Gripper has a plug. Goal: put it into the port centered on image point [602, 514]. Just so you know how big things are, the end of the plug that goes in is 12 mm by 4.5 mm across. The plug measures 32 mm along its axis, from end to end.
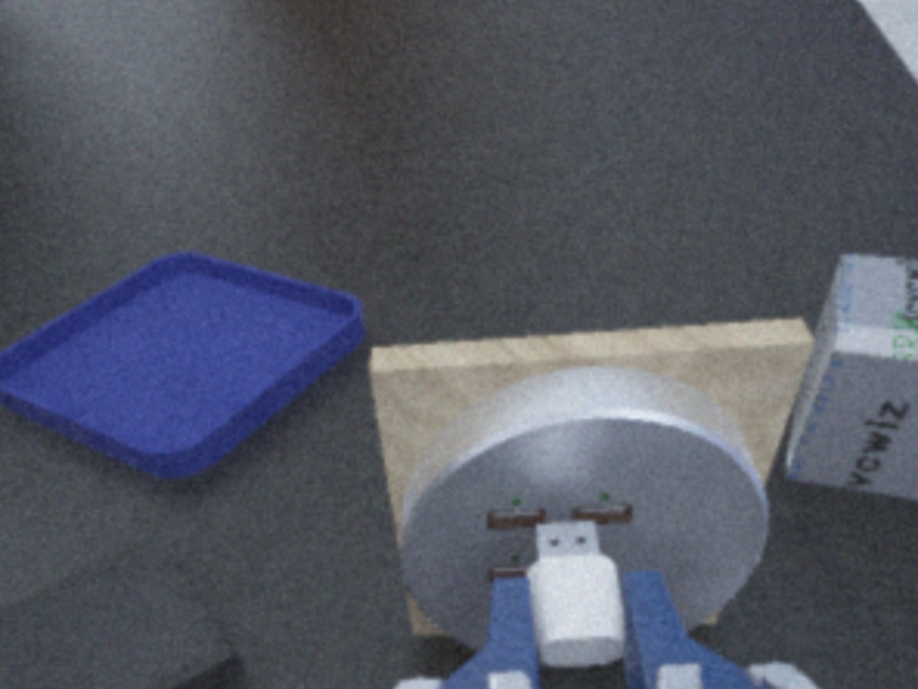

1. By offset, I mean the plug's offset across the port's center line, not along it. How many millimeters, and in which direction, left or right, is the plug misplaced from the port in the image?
8.3 mm, left

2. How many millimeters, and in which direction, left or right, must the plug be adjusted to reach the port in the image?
8.3 mm, right

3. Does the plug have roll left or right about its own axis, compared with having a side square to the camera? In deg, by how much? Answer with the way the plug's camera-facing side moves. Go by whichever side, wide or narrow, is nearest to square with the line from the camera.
Right, 8 deg

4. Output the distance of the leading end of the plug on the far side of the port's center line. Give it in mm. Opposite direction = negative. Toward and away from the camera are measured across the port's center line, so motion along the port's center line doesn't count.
-4.7

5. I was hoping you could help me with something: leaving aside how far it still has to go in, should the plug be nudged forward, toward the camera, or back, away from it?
back

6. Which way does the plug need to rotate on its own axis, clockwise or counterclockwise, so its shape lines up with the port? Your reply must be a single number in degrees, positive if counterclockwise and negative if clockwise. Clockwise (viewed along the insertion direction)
-1

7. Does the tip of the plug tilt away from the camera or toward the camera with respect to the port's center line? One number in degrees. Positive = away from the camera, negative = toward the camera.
0
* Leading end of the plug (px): [564, 529]
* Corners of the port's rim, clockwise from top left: [574, 508], [632, 505], [629, 521], [573, 524]
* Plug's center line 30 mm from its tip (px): [580, 643]
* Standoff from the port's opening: 7.1 mm
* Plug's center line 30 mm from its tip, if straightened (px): [580, 643]
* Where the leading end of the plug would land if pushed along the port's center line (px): [561, 506]
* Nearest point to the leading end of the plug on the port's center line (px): [606, 537]
